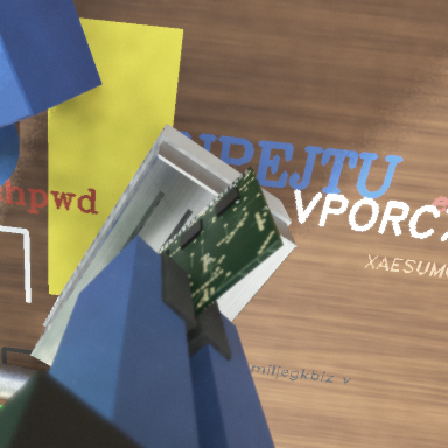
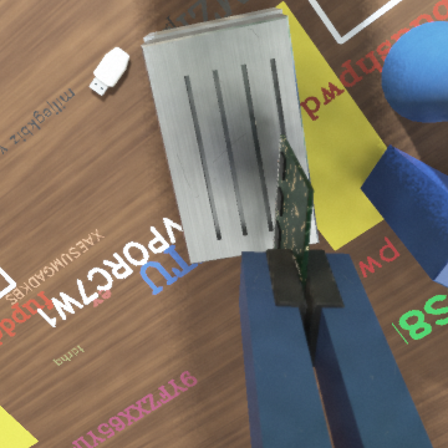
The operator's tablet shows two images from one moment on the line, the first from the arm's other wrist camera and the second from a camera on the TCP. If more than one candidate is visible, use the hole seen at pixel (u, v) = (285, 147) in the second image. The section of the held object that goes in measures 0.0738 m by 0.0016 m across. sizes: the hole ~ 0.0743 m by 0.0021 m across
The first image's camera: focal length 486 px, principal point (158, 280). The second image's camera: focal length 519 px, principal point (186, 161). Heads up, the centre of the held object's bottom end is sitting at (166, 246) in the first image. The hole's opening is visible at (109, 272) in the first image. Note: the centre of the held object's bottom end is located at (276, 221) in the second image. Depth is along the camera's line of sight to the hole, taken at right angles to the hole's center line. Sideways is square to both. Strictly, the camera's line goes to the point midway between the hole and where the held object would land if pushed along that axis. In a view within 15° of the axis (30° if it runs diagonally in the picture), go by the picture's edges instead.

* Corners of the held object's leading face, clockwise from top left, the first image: (95, 308), (246, 169), (249, 173), (98, 311)
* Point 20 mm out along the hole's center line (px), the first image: (99, 298)
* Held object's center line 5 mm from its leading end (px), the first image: (165, 252)
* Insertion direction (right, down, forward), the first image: [0.08, -0.44, 0.89]
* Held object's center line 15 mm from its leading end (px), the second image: (281, 237)
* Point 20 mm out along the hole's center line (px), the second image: (293, 161)
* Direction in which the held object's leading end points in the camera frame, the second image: [0.04, -0.31, 0.95]
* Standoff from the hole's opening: 14 mm
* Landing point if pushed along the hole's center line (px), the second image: (272, 208)
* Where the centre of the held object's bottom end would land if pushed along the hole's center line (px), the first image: (168, 231)
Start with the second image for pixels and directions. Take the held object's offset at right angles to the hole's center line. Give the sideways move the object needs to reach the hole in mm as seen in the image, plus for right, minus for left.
+15 mm
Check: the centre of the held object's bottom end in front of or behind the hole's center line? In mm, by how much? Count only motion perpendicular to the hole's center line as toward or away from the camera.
24 mm behind
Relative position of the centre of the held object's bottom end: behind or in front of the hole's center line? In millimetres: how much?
24 mm behind
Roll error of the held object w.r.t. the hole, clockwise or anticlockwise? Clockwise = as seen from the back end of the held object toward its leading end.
Clockwise
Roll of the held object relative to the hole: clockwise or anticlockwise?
Clockwise
